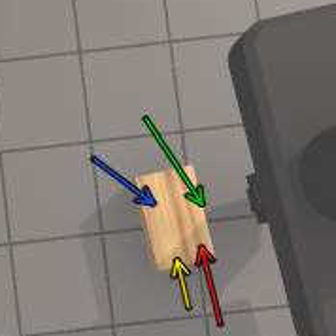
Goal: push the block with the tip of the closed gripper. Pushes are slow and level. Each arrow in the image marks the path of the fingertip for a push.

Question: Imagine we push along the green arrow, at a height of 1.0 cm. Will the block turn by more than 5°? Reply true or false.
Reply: true

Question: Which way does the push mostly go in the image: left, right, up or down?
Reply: down

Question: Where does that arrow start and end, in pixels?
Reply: From [145, 118] to [201, 203]
